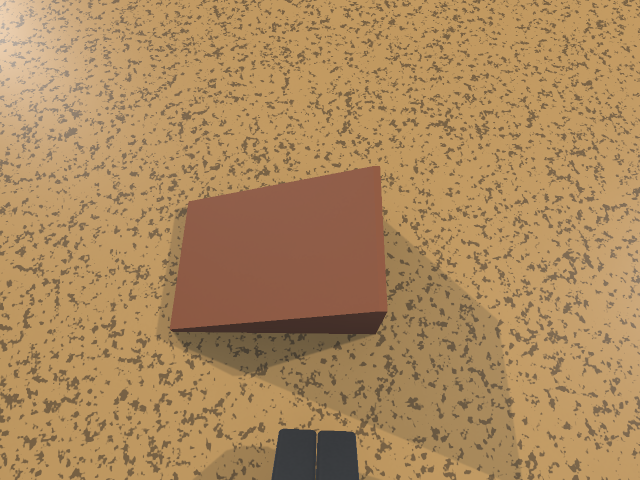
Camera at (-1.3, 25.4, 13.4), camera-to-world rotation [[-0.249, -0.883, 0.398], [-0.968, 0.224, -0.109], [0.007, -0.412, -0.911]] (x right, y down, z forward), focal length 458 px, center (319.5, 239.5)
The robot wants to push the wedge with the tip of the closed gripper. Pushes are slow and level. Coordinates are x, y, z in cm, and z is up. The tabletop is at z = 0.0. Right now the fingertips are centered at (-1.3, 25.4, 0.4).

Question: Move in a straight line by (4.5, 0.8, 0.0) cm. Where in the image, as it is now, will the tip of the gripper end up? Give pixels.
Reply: (251, 291)

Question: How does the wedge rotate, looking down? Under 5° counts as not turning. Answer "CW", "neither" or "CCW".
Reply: CW
